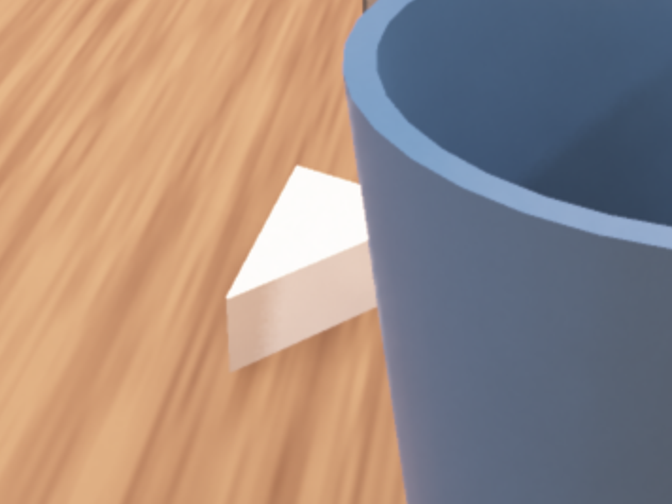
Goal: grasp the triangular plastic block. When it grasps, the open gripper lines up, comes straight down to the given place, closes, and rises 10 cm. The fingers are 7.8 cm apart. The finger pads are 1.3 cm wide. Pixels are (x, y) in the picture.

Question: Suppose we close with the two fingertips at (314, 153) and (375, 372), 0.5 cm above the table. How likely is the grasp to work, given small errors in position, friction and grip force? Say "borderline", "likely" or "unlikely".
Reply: borderline
